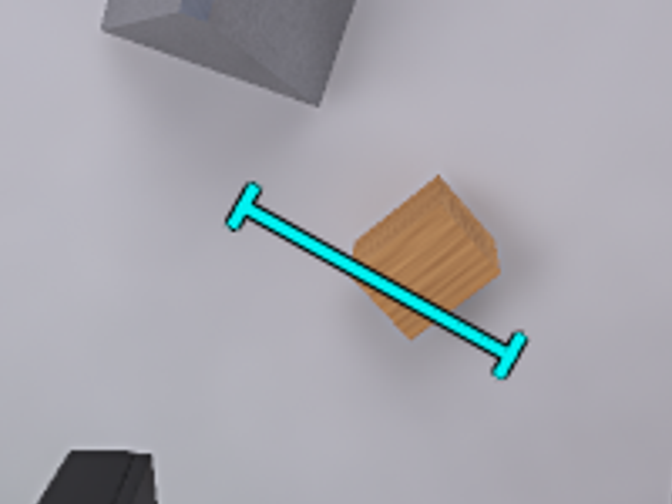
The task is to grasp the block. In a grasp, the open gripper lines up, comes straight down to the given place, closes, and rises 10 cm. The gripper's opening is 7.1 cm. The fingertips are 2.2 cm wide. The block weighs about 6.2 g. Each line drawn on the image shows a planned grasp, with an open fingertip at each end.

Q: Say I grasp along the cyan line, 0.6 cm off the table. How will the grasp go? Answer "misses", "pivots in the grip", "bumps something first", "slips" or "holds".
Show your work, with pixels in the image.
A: Open fingertips: (243, 206) and (509, 355)
Way in: clear.
The fingers overlap it by 1.4 cm from their tips.
Width at the pads: 2.3 cm
Once gripped, the pads press on it about 5° from head-on.
Weight: about 6.2 g
Center of mass: (424, 257), 0.9 cm horizontally from the middle of where it's gripped
The pads can hold that.
Answer: holds
